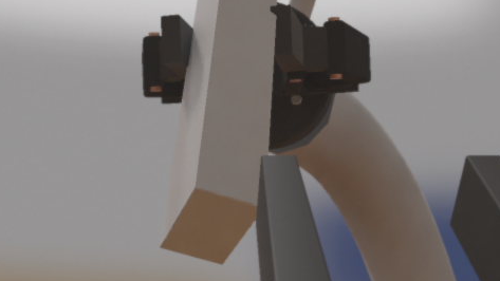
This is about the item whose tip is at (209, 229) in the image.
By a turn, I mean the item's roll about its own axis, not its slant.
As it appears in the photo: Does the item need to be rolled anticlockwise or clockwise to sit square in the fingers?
anticlockwise

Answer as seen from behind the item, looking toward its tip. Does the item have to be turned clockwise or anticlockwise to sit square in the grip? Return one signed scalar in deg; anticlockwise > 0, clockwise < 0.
-29
